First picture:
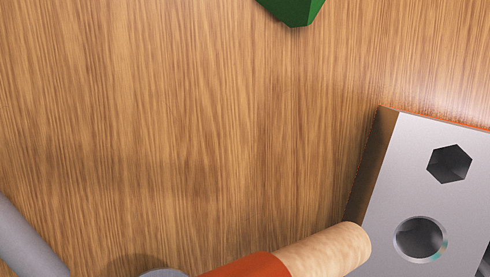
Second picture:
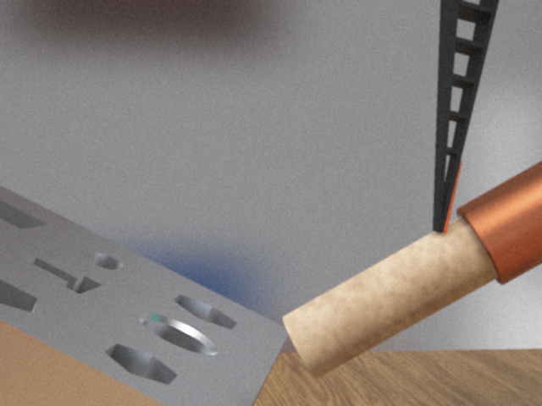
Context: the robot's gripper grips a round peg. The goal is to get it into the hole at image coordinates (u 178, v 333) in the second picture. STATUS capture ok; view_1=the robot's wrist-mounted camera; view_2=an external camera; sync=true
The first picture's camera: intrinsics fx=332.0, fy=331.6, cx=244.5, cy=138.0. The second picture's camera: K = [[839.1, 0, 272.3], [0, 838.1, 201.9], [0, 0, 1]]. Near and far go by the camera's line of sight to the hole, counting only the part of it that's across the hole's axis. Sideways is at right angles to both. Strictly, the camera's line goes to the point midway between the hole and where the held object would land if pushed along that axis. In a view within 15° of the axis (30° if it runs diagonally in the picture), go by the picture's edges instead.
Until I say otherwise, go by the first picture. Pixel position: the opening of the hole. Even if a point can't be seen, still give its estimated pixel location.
(420, 239)

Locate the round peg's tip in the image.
(350, 242)

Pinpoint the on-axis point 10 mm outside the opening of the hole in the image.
(425, 248)

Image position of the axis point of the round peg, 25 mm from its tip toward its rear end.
(327, 255)

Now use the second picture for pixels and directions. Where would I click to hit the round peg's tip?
(300, 347)

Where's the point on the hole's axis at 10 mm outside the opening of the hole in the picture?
(190, 307)

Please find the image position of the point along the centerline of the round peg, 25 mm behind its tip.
(362, 312)

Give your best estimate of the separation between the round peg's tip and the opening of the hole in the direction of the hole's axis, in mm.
12.8

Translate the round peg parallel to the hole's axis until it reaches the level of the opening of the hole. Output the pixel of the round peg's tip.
(284, 379)

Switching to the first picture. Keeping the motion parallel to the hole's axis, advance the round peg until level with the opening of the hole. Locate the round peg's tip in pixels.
(347, 232)

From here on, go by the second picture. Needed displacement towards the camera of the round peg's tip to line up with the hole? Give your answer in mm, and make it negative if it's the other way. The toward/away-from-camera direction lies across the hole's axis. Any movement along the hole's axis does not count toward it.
+6.5

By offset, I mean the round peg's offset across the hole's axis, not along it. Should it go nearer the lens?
Yes
